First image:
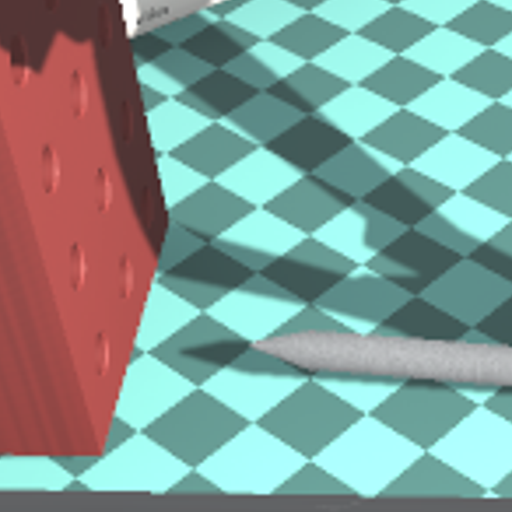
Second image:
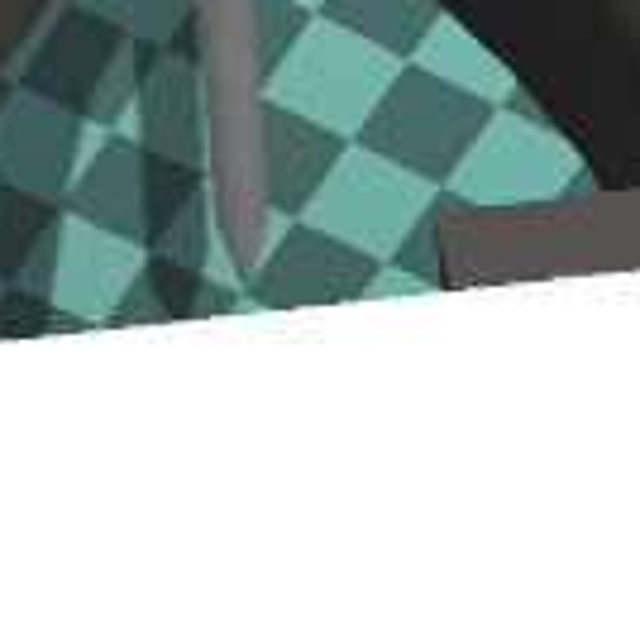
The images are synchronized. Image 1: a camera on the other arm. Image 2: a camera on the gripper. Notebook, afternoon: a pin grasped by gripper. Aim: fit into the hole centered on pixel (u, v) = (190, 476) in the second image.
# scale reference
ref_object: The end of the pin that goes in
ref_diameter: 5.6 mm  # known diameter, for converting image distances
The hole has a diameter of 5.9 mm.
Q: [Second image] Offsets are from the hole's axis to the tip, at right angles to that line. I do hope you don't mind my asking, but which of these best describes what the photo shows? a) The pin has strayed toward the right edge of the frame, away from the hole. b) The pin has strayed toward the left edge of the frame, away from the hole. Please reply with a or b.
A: a

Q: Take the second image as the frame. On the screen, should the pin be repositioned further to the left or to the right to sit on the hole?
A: It should be repositioned further to the left.

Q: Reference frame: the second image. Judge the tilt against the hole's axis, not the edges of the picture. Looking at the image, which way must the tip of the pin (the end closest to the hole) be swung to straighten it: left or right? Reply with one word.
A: right

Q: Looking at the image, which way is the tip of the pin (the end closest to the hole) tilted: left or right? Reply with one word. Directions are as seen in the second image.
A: left

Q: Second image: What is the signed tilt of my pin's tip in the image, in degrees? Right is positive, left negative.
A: -4°

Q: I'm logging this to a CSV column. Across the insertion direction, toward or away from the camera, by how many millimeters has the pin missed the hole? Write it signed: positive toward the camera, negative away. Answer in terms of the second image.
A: -4.0

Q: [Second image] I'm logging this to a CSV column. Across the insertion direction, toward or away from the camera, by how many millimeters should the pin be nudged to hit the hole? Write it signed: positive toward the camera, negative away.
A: 4.0

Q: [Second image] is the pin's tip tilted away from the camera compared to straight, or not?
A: no

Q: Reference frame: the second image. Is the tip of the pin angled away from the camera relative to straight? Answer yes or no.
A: no
